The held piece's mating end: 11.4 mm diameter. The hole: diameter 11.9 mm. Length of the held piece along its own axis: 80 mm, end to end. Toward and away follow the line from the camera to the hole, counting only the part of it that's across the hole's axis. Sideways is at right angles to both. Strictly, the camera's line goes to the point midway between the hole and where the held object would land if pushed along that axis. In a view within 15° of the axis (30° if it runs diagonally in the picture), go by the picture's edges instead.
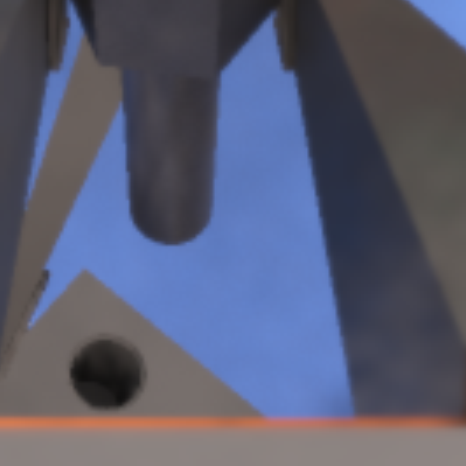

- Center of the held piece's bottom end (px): [171, 205]
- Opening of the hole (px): [106, 372]
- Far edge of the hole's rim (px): [120, 341]
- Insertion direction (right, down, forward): [-0.19, 0.53, 0.83]
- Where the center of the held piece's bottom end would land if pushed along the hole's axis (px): [102, 354]
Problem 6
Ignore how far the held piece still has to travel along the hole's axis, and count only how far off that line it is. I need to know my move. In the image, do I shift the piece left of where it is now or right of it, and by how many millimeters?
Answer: Right of it, 2 mm
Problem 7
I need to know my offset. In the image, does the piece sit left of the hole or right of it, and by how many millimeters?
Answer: Left of it, 2 mm
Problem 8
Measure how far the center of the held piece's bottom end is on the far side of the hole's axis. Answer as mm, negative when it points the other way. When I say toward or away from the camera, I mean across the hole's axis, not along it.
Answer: 3
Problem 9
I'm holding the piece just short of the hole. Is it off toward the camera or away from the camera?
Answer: It's off away from the camera.
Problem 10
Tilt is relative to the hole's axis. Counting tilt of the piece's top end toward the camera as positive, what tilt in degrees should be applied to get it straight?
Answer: -7°
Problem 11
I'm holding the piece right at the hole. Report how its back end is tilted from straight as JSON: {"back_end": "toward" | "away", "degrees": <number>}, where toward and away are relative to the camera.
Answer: {"back_end": "toward", "degrees": 7}
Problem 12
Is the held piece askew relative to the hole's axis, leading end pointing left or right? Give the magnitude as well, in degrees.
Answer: 9° right
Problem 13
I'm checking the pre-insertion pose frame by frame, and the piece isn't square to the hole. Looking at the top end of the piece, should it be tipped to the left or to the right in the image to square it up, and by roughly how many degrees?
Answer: To the right, about 9°
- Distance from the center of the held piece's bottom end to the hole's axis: 3 mm
